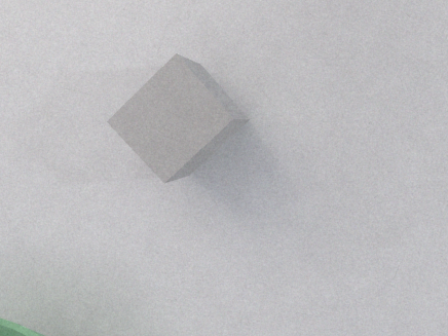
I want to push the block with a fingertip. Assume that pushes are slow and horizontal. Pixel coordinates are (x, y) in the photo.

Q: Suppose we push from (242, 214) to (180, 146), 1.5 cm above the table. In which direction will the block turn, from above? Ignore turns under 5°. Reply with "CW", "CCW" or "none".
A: CW
